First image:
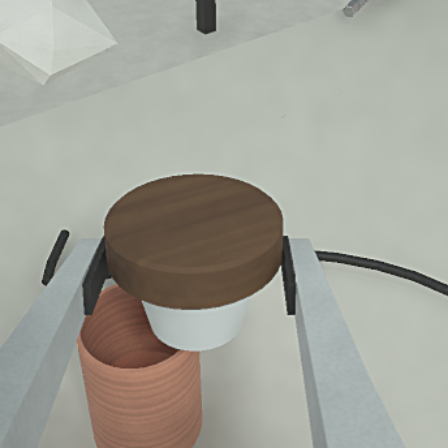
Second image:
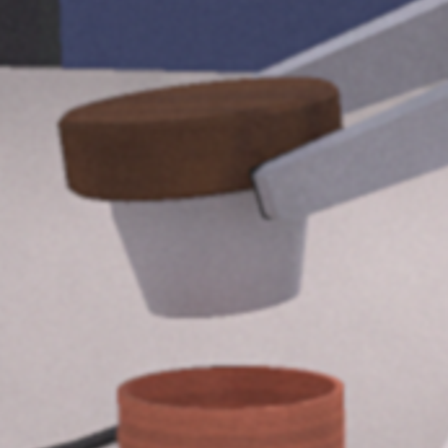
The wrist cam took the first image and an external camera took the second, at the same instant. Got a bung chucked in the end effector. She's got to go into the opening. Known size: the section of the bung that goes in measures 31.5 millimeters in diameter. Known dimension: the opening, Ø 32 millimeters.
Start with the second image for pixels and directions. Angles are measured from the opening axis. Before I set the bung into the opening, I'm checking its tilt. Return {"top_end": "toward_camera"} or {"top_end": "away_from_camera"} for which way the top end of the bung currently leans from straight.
{"top_end": "toward_camera"}

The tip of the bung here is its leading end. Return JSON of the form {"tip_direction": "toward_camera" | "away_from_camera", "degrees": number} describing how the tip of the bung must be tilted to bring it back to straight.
{"tip_direction": "toward_camera", "degrees": 3}

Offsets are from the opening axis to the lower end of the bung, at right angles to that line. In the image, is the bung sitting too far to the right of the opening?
No

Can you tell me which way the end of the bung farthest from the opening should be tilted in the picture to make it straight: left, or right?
Right

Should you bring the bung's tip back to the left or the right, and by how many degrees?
The left, 6°

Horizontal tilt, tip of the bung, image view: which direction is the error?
Right

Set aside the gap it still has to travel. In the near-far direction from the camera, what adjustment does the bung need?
Move it nearer the camera.

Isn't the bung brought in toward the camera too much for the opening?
No

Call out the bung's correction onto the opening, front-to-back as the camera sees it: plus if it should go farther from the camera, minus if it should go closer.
-19.3 mm
